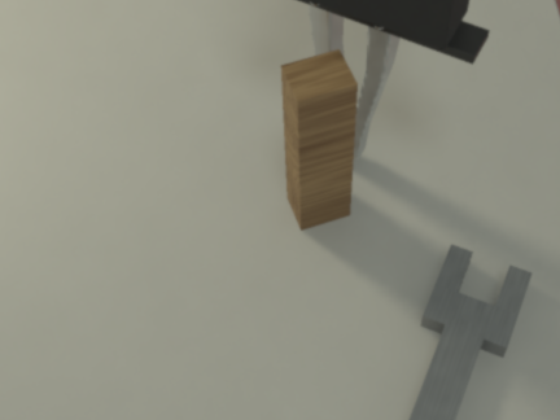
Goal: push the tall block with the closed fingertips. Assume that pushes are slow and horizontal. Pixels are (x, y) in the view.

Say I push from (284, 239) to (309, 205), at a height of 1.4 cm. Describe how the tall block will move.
It slides along with almost no turn.

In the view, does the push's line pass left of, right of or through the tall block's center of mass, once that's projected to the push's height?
Through it

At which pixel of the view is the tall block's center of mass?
(318, 147)
